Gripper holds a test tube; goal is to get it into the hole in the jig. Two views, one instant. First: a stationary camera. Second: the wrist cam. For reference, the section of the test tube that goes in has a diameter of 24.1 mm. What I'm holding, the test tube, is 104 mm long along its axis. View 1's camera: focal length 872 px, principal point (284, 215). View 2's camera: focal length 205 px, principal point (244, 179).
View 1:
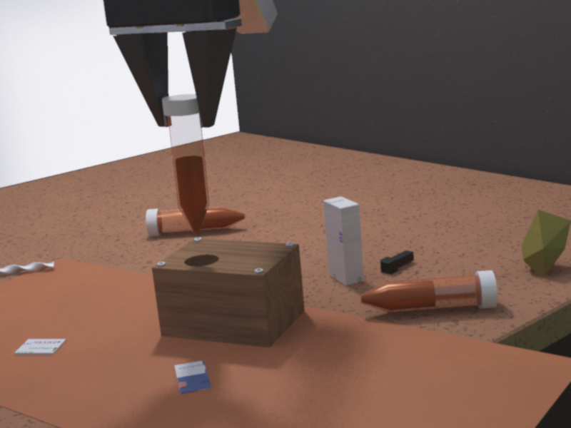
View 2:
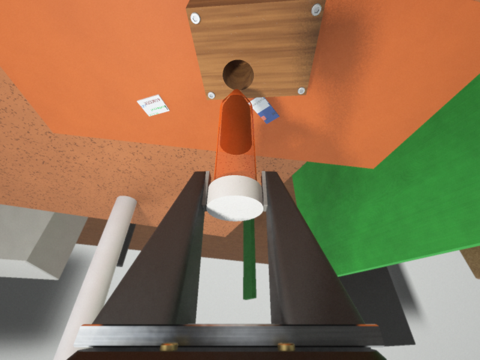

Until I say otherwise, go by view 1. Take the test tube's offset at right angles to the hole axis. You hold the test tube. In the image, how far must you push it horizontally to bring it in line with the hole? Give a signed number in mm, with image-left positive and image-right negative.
-1 mm

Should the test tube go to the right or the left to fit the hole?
It should go to the right.
